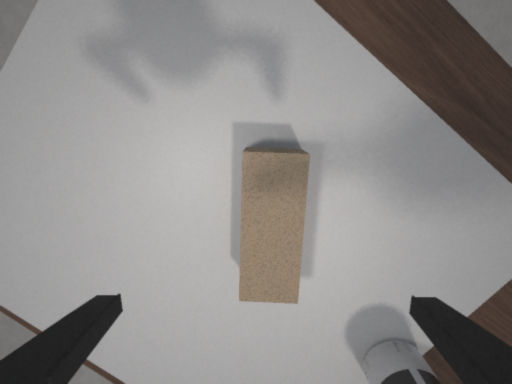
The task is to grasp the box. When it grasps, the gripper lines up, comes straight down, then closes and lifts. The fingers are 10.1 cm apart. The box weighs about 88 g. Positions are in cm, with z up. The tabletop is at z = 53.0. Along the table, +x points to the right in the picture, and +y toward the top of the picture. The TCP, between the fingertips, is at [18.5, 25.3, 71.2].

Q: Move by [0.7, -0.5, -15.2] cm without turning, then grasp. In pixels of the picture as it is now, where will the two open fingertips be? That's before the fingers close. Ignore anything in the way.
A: [215, 201] and [329, 201]

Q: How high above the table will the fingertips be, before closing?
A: 3.0 cm

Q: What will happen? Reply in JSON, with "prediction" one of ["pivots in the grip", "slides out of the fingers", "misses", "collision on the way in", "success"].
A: {"prediction": "success"}

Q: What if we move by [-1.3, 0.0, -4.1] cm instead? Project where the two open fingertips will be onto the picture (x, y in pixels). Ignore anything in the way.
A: [137, 250] and [340, 251]

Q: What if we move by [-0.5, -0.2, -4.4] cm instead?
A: [155, 251] and [355, 252]

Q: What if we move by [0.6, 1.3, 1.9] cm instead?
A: [106, 301] and [475, 304]

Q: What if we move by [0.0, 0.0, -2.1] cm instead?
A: [146, 271] and [383, 272]
